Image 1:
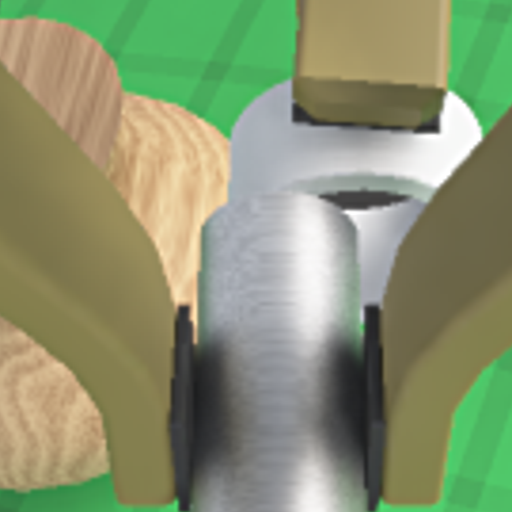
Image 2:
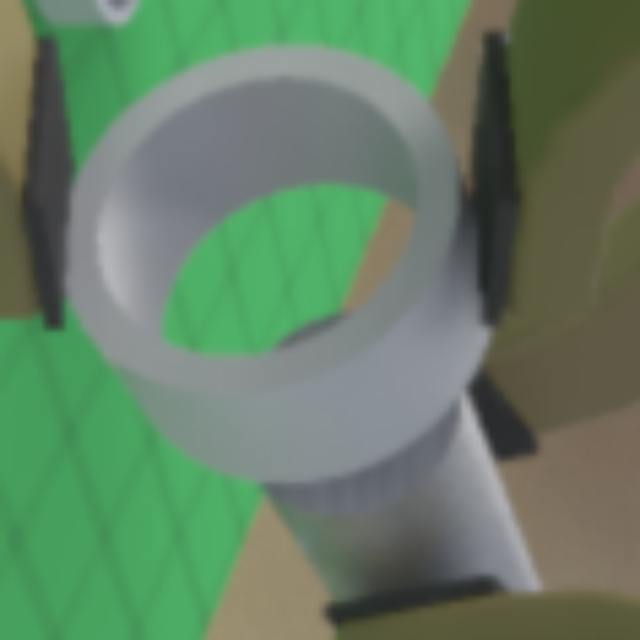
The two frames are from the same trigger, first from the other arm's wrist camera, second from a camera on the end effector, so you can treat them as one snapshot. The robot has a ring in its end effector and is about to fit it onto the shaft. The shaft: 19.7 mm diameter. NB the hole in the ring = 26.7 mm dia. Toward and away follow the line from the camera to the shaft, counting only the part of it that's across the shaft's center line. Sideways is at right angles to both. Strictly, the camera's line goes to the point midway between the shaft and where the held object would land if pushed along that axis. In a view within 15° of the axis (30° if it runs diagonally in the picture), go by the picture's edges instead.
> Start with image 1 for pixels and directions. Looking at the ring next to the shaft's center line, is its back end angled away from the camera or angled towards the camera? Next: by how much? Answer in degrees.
0.0°
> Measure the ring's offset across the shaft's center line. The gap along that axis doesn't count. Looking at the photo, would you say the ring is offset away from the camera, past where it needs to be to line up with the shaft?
Yes
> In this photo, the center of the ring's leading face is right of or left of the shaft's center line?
right
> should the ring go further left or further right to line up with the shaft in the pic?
further left
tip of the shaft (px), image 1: (278, 239)
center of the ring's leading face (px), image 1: (359, 253)
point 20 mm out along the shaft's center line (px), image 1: (279, 117)
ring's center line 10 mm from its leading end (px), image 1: (357, 191)
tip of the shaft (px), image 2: (348, 410)
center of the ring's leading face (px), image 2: (307, 312)
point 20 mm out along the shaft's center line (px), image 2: (288, 293)
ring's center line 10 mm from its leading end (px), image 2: (277, 254)
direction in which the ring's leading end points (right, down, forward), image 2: [0.25, 0.33, 0.91]
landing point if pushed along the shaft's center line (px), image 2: (307, 313)
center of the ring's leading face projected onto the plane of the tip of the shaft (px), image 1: (359, 255)
